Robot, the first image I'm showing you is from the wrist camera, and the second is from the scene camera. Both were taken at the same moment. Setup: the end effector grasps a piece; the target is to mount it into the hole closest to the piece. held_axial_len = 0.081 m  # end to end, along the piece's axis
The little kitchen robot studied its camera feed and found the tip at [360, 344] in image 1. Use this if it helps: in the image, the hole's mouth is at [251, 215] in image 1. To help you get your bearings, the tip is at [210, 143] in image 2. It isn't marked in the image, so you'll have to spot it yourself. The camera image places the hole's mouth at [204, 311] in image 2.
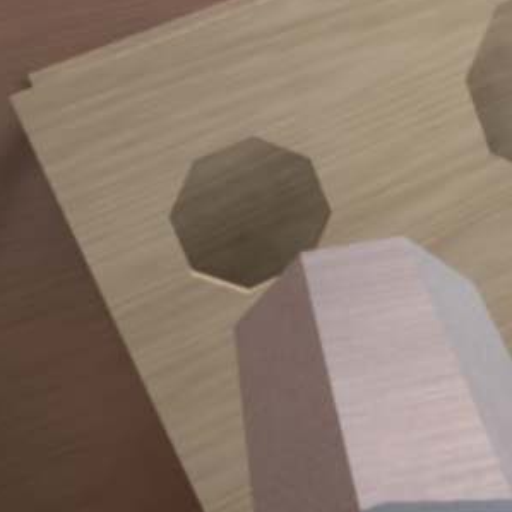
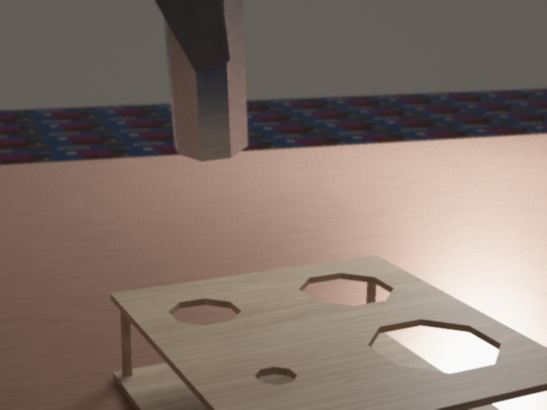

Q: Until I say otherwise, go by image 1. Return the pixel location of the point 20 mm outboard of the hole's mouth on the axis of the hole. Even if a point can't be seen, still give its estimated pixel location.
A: [267, 241]
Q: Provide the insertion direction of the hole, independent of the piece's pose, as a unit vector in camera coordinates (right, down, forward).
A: [-0.32, -0.13, 0.94]
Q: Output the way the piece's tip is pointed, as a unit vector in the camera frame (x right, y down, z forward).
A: [-0.25, -0.41, 0.88]
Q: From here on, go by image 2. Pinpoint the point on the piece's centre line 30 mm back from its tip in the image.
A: [206, 79]
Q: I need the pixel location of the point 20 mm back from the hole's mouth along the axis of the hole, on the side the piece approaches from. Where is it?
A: [204, 269]
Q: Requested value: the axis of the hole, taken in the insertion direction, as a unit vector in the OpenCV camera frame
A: [-0.01, 0.96, 0.26]
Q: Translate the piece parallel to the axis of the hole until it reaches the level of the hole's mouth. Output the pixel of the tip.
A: [211, 309]
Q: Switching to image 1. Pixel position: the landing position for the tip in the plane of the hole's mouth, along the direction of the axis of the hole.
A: [267, 206]
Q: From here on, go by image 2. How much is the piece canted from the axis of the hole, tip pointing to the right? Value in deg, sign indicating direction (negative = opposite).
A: 2.8
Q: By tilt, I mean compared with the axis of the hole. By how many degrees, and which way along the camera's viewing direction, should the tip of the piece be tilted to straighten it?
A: 16.8° toward the camera
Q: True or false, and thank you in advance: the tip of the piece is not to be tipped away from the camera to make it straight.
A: True
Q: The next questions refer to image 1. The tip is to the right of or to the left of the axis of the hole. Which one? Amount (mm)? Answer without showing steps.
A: Right, 3 mm
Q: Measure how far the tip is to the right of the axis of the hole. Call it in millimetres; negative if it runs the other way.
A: 3
